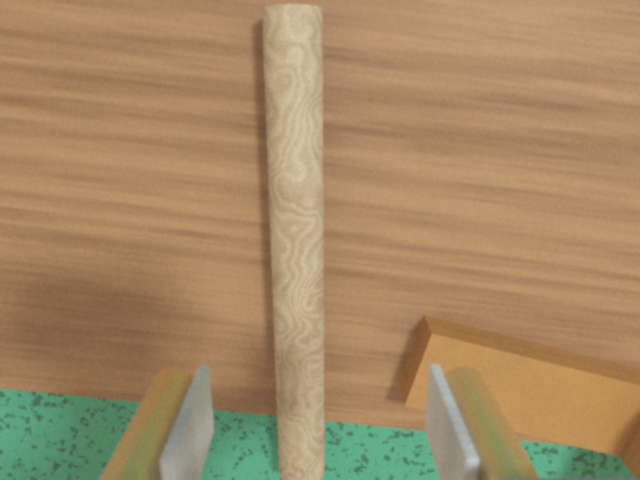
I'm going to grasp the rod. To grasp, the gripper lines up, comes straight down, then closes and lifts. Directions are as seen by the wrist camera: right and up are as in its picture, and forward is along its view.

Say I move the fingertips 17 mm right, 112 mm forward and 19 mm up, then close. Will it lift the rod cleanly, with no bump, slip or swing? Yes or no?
No
